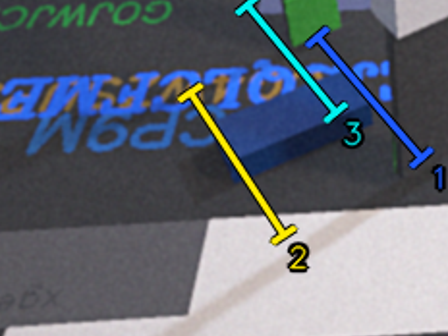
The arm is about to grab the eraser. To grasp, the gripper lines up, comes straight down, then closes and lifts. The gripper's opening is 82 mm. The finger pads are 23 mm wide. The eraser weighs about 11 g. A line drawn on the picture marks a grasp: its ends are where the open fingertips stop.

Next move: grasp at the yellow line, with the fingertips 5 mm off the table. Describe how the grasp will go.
It's held firmly, and lifts cleanly.
